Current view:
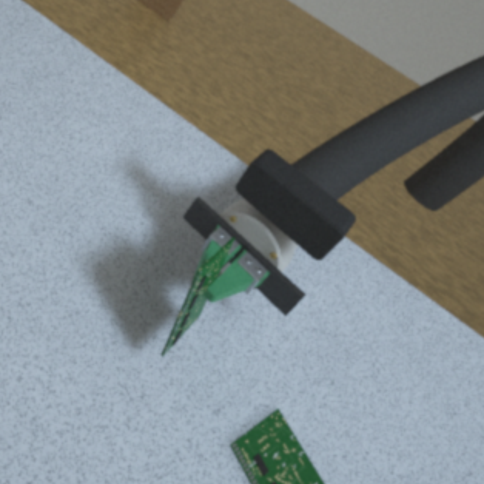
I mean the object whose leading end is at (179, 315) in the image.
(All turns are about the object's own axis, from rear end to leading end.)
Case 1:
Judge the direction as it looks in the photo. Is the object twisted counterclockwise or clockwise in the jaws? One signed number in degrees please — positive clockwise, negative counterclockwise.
-11
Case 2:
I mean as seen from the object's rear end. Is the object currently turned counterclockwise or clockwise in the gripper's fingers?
clockwise
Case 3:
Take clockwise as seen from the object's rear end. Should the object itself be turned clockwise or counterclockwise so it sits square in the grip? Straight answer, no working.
counterclockwise
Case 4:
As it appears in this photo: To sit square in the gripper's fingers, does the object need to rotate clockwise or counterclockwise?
clockwise
